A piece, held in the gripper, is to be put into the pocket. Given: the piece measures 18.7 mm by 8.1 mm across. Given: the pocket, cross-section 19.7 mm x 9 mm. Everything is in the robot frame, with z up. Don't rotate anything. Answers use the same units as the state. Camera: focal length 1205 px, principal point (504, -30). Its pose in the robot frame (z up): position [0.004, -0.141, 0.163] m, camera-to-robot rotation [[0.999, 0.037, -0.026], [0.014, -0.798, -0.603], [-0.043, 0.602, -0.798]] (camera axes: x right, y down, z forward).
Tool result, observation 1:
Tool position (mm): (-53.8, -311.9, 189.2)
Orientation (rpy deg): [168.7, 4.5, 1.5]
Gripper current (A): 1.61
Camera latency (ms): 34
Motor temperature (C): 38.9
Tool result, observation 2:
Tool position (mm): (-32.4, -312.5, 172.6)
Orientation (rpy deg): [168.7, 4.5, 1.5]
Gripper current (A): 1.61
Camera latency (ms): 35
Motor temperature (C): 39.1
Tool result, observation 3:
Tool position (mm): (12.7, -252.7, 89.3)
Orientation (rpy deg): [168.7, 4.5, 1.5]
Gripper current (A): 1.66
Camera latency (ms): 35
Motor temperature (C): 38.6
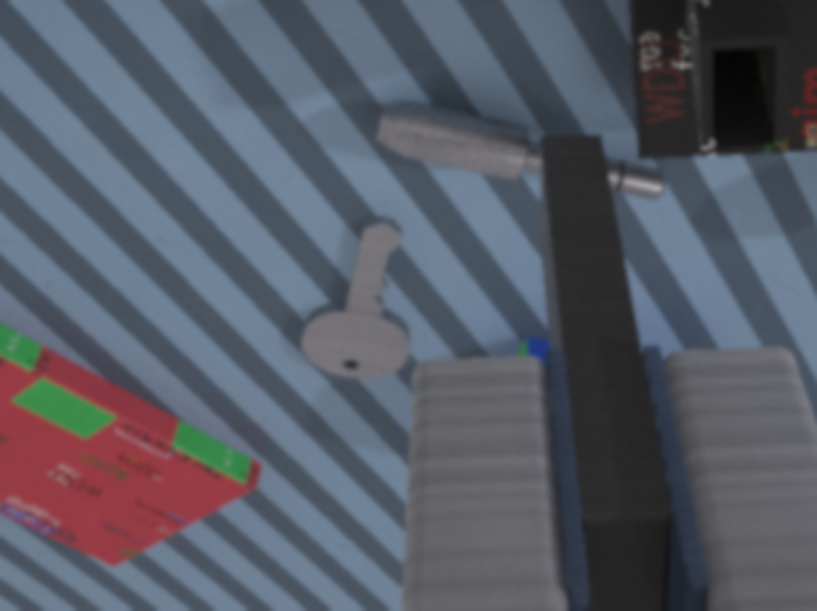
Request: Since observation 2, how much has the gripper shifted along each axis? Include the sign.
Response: (45.1, 59.8, -83.3)

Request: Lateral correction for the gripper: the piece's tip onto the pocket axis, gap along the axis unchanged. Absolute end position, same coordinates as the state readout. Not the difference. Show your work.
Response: Now at (12.7, -252.7, 89.3)
Move by (25.4, 1.8, 0.0)
x: 12.7 + 25.4 = 38.1
y: -252.7 + 1.8 = -250.9
z: 89.3 + 0.0 = 89.3
=> (38.1, -250.9, 89.3)

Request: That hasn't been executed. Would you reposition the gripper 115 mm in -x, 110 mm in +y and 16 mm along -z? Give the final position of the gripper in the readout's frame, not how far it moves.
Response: (-102.3, -142.7, 73.3)

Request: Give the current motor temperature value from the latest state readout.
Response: 38.6 C
